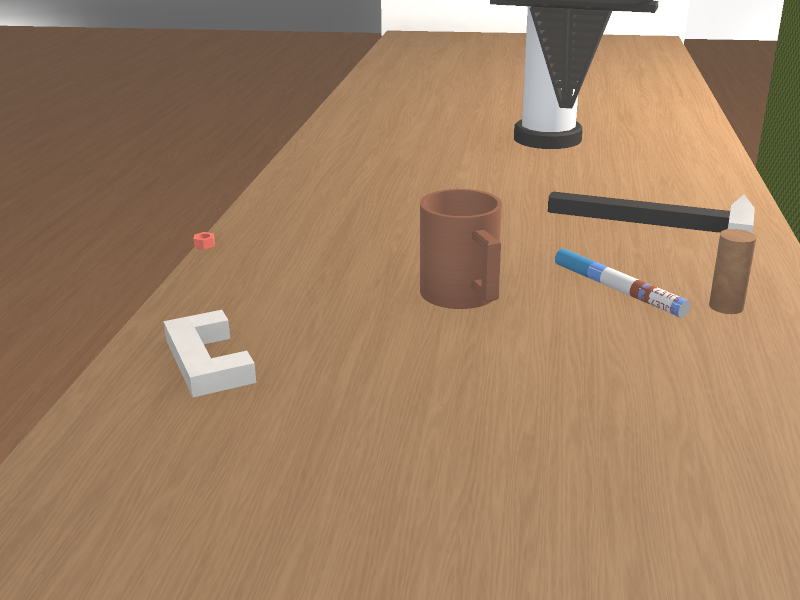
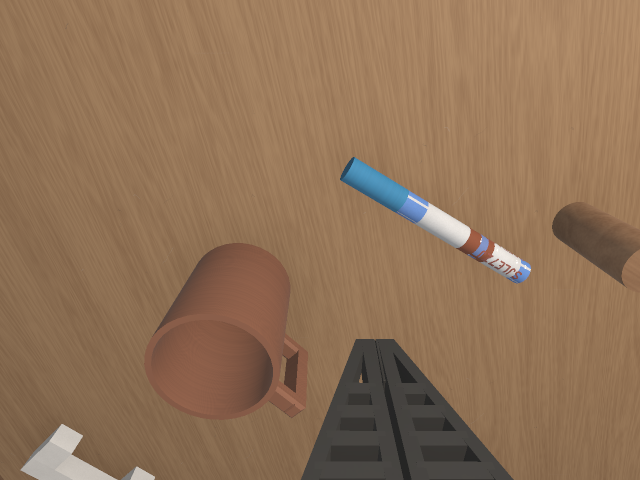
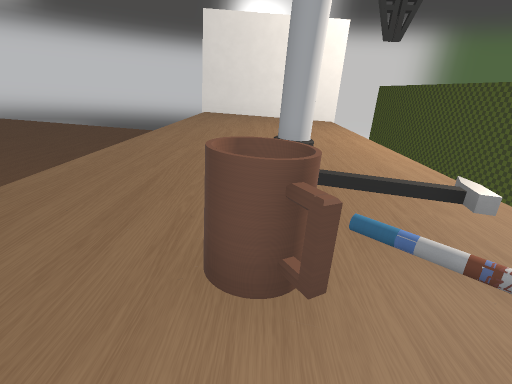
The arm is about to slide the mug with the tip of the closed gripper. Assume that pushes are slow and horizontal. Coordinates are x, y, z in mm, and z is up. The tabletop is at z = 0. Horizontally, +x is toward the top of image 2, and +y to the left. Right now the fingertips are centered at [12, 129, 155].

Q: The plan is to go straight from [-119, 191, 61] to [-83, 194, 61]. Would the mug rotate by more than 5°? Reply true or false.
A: false
